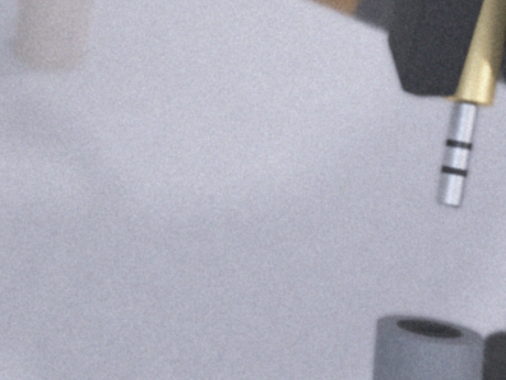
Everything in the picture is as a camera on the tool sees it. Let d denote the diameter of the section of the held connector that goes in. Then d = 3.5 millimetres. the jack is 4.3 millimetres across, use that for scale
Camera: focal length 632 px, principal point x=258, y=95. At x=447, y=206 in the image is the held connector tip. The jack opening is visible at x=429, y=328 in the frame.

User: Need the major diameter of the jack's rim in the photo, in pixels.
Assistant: 33

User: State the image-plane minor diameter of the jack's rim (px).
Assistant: 7

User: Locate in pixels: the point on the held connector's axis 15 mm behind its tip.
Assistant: x=467, y=94

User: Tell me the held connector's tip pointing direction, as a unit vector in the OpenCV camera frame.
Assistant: [-0.20, 0.98, -0.07]

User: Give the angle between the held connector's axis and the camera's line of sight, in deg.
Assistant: 87

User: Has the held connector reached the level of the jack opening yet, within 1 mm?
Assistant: No

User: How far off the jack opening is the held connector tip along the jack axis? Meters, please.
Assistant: 0.0166 m

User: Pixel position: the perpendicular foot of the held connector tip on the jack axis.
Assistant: x=438, y=204

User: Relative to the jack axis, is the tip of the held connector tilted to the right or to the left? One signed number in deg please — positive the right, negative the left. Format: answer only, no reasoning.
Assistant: -6

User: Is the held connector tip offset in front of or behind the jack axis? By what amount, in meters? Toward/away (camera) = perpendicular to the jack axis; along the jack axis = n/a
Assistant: 0.0035 m in front

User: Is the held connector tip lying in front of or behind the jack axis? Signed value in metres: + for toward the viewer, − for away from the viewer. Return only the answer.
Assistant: 0.0035

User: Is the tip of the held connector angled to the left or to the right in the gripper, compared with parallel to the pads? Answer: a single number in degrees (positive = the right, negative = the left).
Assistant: -10
